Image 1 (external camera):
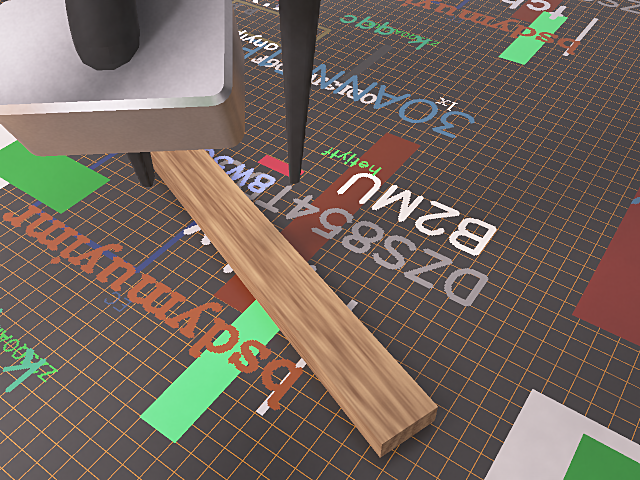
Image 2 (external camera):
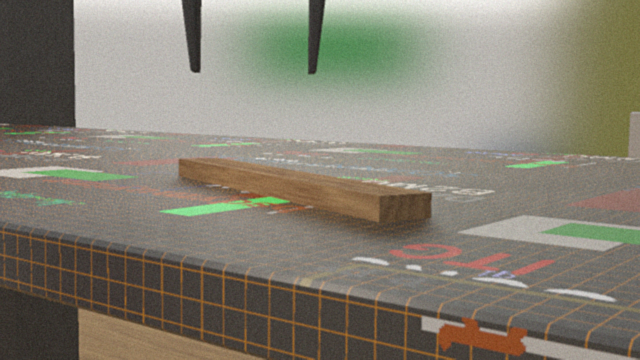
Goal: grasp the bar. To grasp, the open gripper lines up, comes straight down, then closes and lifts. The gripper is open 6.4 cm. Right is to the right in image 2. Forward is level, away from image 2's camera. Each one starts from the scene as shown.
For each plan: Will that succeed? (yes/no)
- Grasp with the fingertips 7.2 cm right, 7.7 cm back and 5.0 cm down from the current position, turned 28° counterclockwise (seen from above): no
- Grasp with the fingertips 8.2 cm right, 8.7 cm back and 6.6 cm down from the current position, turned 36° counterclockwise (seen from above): yes
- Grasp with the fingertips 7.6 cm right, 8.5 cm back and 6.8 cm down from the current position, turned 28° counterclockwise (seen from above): yes
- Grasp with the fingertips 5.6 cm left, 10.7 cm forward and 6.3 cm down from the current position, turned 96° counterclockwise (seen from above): no
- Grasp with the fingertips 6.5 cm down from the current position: no
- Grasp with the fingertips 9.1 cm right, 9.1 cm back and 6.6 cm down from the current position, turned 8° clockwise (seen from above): no
